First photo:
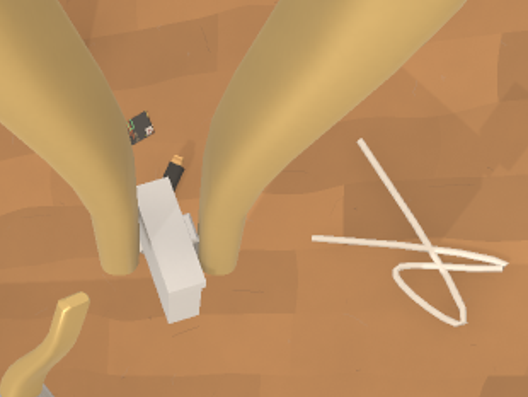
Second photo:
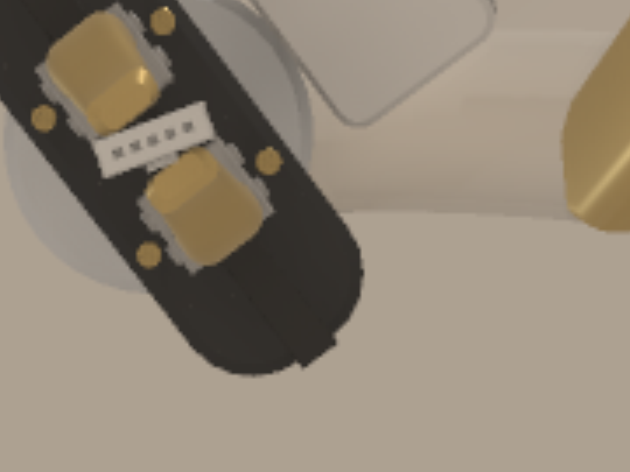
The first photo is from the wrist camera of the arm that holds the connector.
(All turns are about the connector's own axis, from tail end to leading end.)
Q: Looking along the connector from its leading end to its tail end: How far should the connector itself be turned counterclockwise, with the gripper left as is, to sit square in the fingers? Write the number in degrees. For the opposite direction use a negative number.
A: +18

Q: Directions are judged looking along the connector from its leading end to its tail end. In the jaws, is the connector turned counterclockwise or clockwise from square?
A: Clockwise
